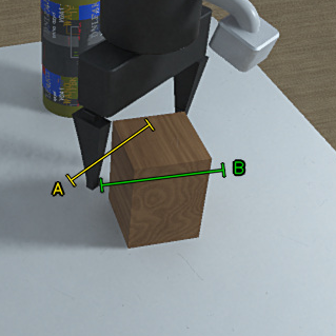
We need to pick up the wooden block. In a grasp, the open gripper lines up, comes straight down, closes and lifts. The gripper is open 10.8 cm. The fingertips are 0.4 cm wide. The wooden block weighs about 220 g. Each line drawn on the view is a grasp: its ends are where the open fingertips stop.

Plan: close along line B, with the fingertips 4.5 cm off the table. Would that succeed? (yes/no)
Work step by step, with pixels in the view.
Open fingertips: (101, 185) and (223, 170)
Way in: clear.
The fingers overlap it by 4.2 cm from their tips.
Width at the pads: 6.3 cm
Once gripped, the pads press on it head-on.
Weight: about 220 g
Center of mass: (156, 180), 0.2 cm horizontally from the middle of where it's gripped
The pads can hold that.
Answer: yes
